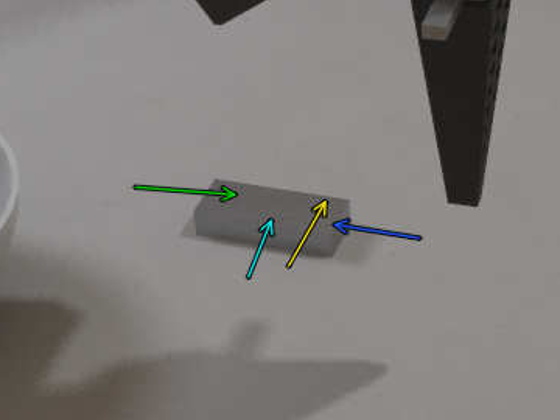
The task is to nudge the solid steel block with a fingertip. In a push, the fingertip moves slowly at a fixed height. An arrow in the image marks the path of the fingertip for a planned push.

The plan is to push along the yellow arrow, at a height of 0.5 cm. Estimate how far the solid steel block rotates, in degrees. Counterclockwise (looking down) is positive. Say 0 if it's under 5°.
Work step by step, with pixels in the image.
The push goes from [288, 266] to [325, 202].
In the image, it goes mostly up.
The center of mass is at [272, 217].
The push's line passes right of the center of mass.
Pushing up, right of the center of mass, turns it counterclockwise.
Answer: 50
